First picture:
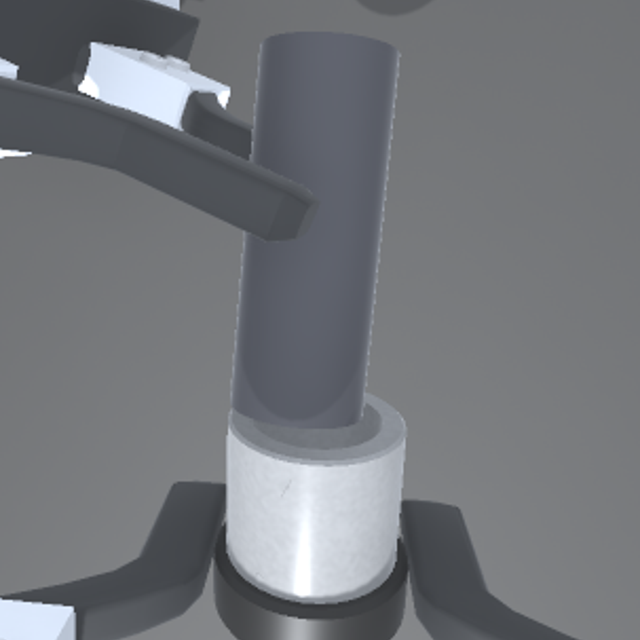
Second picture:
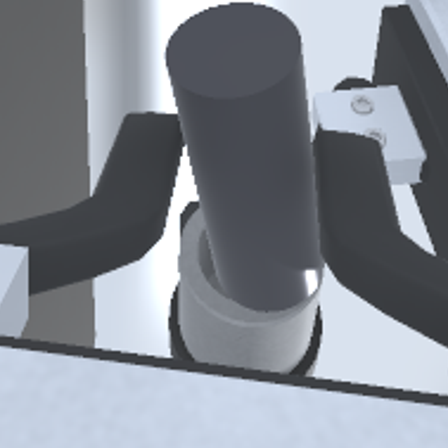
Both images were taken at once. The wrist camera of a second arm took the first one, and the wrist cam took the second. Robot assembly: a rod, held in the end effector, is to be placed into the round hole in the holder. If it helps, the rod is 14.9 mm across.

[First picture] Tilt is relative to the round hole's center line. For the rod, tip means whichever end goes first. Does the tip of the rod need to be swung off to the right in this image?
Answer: Yes.
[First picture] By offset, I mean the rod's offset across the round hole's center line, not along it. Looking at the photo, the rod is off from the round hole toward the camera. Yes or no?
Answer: Yes
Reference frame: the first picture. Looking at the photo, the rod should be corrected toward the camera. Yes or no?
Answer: No
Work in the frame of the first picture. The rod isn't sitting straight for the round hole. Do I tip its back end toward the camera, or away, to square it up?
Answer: Toward
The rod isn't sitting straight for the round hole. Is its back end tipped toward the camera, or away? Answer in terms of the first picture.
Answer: Away
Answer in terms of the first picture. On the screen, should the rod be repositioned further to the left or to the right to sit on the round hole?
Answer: It should be repositioned further to the right.
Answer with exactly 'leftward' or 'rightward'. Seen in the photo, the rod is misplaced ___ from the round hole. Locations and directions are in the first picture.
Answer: leftward
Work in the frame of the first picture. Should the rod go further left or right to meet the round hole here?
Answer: right
